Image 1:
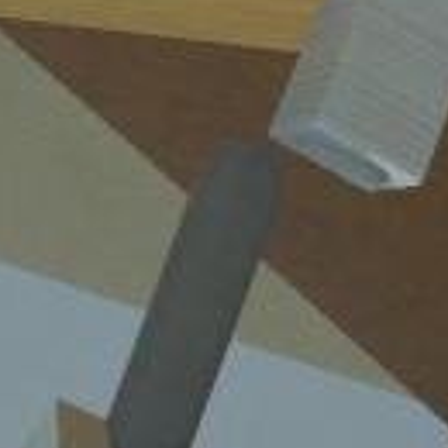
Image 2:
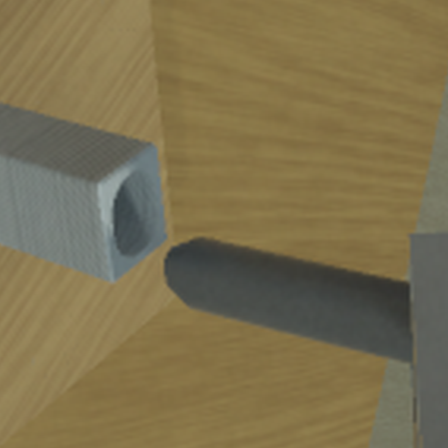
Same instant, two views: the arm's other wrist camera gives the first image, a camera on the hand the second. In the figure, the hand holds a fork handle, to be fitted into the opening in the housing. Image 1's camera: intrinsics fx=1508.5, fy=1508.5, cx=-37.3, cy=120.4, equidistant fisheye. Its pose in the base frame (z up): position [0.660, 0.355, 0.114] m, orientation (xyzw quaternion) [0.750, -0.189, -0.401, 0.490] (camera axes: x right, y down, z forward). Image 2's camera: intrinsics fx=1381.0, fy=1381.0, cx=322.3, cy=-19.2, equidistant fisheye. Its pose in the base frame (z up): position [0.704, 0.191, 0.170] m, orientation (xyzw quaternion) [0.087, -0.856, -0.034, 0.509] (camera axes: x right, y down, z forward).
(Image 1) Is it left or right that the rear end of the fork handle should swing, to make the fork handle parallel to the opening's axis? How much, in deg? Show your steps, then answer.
Leading end at [253, 146]
30 mm back along its center line: [166, 387]
If it were straight, that would be at [152, 381]
The difference has a component of 14.3 px right
At about 8.71 px/mm, that's 14.3 / 8.71 = 1.6 mm
Its rear end leans asin(1.6 / 30) = 3° that way, so its leading end points left
Answer: Left, 3°
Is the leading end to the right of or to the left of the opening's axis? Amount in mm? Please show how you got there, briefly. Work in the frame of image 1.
Leading end at [253, 146], opening at [343, 160]
Gap along the axis ≈ 2.8 mm
Pushed straight in, it lands at [261, 125]
Its miss has a component of 88.3 px left
Scale that way ≈ 8.41 px/mm
Offset = 88.3 / 8.41 = 10.5 mm
Answer: Left, 10.5 mm
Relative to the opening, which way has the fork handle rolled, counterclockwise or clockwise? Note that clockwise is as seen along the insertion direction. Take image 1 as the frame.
Clockwise
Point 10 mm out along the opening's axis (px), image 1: [312, 237]
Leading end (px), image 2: [174, 267]
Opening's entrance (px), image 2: [135, 213]
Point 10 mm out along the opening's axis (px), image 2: [195, 231]
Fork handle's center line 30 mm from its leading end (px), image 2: [362, 312]
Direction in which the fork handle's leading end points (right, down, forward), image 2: [-0.86, -0.09, 0.50]
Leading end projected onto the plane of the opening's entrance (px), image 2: [158, 262]
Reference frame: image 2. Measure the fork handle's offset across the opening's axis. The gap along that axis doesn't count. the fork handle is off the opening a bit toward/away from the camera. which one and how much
away, 8.9 mm
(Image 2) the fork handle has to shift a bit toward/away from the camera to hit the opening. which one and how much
toward, 8.9 mm
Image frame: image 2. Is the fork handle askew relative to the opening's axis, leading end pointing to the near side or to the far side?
Far side
